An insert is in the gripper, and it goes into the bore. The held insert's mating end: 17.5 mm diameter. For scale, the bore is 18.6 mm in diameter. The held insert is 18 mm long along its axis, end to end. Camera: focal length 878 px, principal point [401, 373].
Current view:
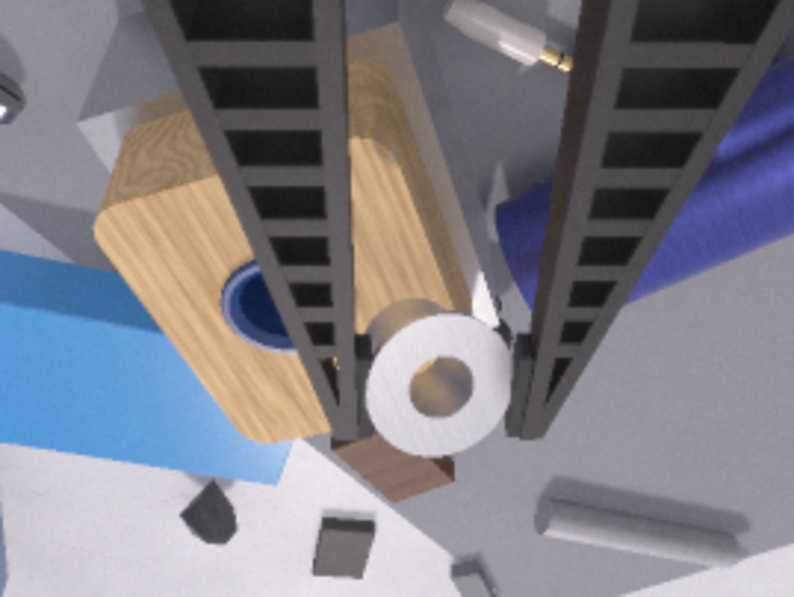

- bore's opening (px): [286, 310]
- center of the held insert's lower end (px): [411, 346]
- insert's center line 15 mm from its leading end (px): [435, 379]
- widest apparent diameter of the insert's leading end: 101 px
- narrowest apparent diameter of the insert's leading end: 91 px
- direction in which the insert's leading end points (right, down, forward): [-0.25, -0.37, 0.90]
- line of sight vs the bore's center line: 45 degrees
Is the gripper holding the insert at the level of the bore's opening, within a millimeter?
no
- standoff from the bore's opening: 18.7 mm
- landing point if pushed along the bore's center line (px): [408, 273]
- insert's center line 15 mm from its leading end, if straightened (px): [413, 414]
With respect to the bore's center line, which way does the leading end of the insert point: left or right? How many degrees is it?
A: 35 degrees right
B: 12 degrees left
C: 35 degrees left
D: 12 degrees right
B
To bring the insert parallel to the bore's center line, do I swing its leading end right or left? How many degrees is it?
right, 12 degrees
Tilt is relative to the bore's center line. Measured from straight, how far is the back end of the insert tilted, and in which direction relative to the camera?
27°, toward the camera
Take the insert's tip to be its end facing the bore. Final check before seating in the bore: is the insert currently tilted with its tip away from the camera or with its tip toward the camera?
It is tilted with its tip 27° away from the camera.
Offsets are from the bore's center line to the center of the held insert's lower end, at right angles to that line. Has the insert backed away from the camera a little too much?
No
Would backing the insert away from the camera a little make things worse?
No
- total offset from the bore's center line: 25.4 mm
